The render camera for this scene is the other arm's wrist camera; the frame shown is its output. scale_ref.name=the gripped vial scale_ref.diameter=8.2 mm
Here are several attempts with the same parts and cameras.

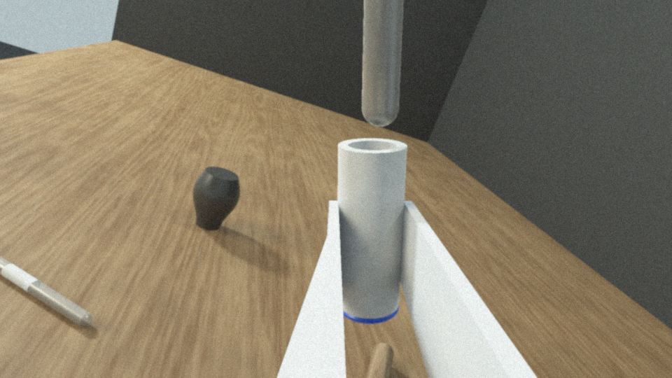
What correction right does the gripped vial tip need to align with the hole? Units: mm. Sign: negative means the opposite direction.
-1.5

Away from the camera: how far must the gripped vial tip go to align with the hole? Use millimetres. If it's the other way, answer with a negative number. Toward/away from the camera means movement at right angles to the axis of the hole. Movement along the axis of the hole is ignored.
-0.2
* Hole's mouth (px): [372, 145]
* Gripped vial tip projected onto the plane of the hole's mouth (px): [379, 145]

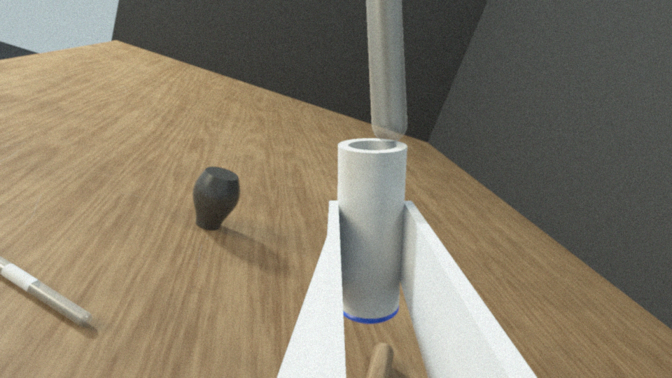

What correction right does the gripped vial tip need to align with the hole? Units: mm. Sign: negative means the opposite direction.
-4.1

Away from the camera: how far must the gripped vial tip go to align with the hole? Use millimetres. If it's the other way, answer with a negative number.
-2.2
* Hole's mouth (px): [372, 145]
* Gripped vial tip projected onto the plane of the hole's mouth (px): [390, 143]

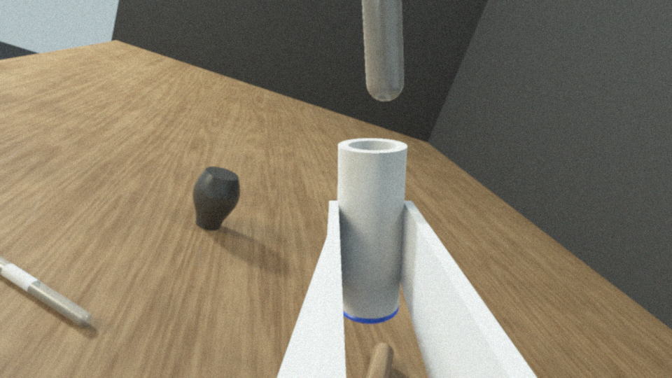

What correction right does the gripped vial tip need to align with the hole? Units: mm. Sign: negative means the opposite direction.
-2.7

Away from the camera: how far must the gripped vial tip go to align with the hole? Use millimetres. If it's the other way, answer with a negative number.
0.6
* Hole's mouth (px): [372, 145]
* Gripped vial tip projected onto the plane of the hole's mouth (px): [384, 145]
